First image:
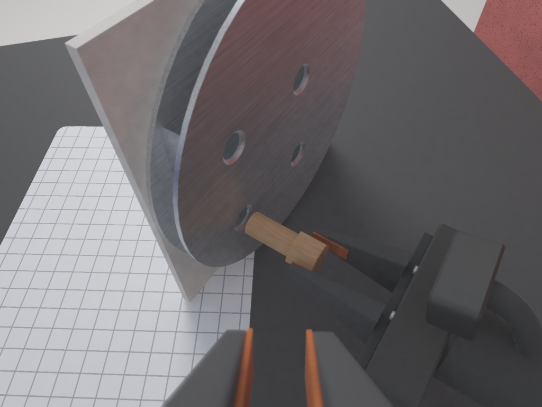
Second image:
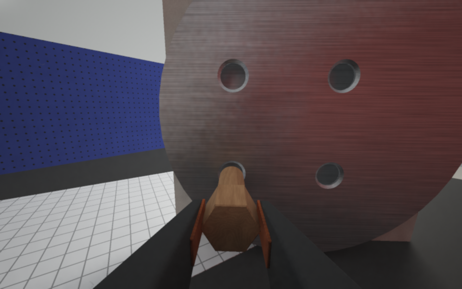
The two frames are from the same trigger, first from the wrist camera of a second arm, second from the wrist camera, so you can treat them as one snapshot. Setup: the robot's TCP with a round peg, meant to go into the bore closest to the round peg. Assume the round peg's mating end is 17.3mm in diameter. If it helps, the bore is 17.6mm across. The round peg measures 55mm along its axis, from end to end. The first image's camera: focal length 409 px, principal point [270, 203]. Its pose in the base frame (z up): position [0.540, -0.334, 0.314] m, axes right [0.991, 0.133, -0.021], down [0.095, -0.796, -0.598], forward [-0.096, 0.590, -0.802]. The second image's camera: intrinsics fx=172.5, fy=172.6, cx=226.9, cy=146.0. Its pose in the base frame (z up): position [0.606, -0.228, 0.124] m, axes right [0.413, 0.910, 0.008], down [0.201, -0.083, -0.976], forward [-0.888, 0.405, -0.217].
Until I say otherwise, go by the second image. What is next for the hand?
It's lined up and straight, so slide it straight in.
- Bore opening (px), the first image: [243, 218]
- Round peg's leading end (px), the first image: [252, 222]
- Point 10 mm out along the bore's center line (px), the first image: [255, 224]
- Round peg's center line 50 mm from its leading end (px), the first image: [313, 256]
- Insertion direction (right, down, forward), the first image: [-0.83, -0.43, 0.35]
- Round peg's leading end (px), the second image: [231, 177]
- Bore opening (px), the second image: [231, 173]
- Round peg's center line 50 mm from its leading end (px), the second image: [230, 221]
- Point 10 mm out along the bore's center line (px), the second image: [231, 179]
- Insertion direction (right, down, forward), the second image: [0.03, -0.22, 0.98]
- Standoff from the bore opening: 7.3 mm
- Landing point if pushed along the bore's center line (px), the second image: [231, 173]
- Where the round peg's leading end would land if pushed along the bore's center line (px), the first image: [243, 218]
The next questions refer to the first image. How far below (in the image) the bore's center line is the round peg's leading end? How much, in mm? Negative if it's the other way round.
0.0
